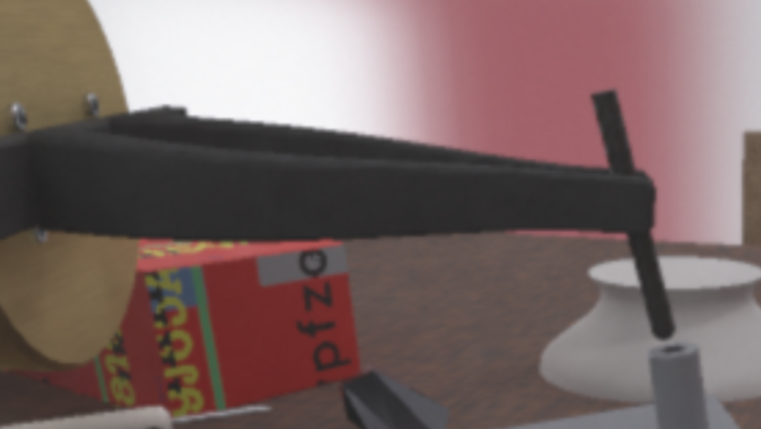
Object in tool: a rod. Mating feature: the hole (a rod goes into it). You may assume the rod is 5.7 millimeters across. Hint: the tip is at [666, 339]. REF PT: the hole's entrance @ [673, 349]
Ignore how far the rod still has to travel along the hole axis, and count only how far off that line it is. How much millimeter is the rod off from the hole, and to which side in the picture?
1.3 mm to the left
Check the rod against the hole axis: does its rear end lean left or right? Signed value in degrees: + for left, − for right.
6
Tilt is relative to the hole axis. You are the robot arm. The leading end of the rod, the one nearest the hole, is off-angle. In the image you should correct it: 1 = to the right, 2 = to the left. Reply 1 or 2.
2
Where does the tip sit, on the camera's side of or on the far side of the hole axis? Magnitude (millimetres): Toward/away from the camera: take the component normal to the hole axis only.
Unclear from this view: probably between 5.0 mm to the camera's side and 6.0 mm to the far side. A closer look or another angle would help.
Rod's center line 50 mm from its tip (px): [610, 121]
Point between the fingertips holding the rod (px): [653, 202]
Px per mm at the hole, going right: 4.2
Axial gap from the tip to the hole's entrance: 2.5 mm
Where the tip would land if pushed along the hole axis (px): [667, 350]
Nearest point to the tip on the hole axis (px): [671, 339]
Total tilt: 6°
